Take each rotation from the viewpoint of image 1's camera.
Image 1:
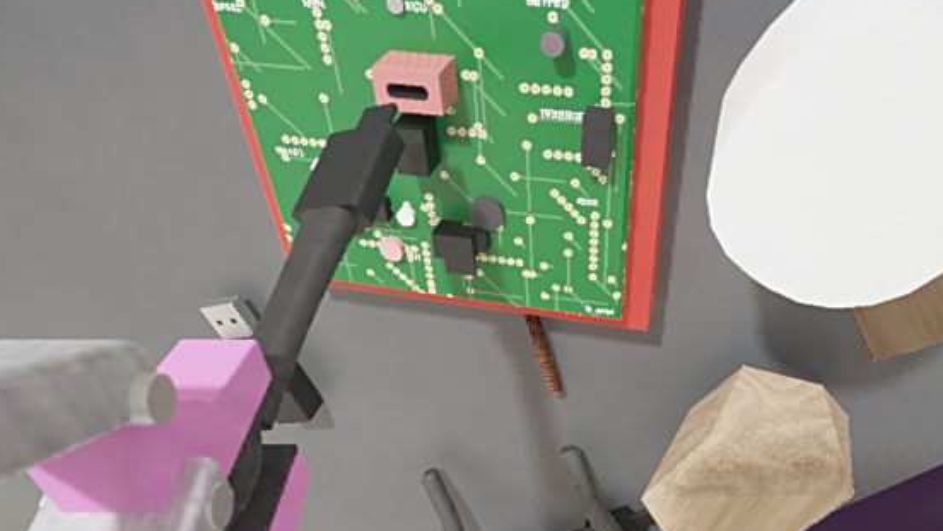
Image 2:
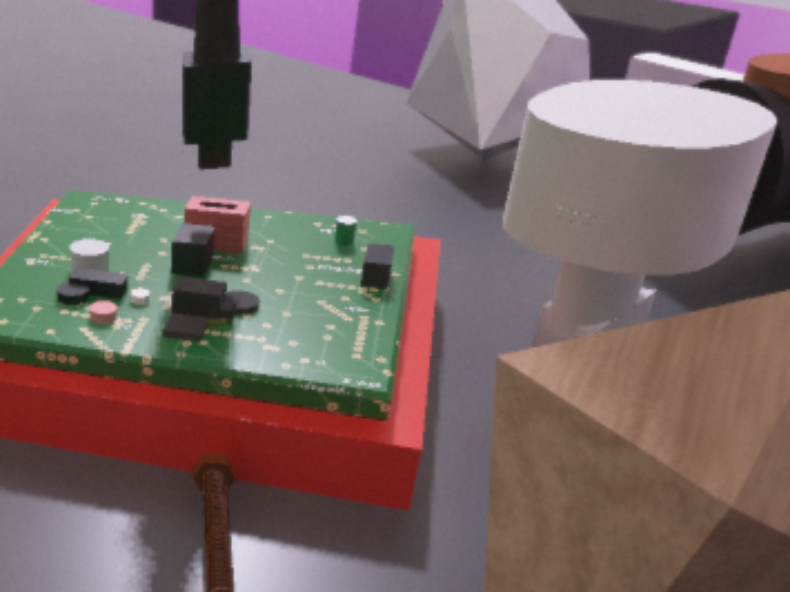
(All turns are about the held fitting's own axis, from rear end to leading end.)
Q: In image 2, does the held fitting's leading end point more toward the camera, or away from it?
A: Away
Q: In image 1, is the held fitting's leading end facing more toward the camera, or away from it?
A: Away
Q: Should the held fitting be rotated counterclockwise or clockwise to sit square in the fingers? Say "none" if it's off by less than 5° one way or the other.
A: Clockwise
